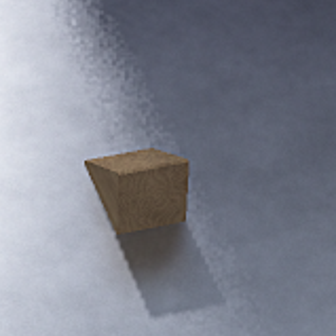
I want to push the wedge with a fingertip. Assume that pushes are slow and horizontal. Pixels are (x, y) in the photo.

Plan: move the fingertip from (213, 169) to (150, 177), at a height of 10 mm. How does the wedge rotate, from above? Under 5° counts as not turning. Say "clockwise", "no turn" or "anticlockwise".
anticlockwise
